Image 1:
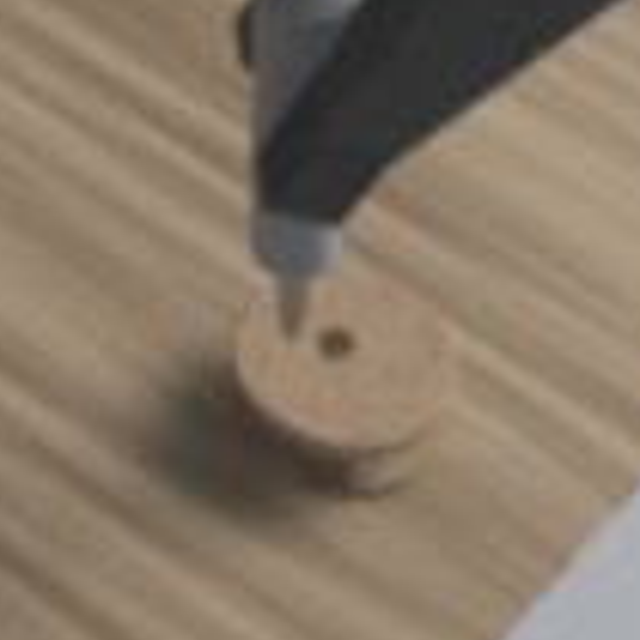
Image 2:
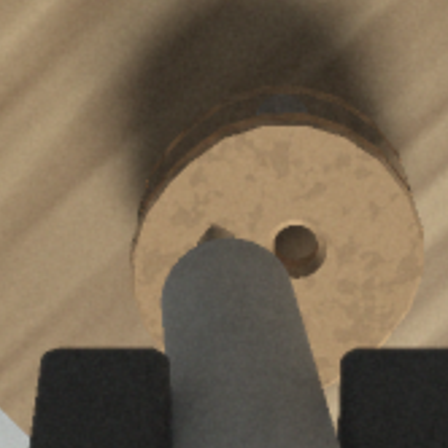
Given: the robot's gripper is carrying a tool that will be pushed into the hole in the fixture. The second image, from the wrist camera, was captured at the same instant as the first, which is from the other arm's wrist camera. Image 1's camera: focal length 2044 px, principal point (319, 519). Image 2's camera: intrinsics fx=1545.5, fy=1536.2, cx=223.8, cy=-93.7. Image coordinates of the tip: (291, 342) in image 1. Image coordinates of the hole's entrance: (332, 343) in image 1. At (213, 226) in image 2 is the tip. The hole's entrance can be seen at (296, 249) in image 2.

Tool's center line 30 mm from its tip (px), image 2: (244, 393)
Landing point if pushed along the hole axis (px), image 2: (216, 184)
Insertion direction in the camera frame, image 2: [0.02, -0.15, 0.99]
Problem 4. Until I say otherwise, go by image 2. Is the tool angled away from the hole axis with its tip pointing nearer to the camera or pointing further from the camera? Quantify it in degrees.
0 deg
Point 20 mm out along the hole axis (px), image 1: (341, 236)
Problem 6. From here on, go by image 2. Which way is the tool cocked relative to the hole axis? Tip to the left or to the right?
Left
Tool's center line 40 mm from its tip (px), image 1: (302, 68)
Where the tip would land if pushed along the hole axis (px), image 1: (288, 396)
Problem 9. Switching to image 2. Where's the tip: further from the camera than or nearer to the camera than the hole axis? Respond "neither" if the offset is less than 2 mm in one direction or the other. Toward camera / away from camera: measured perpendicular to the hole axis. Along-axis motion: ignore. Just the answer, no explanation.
Nearer
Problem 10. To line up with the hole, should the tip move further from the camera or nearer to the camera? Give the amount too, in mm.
Further, 6.2 mm
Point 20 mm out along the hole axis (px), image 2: (303, 344)
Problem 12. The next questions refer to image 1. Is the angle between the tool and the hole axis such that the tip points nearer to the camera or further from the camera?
Nearer
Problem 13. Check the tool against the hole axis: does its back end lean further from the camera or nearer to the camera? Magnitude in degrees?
Further, 5 deg
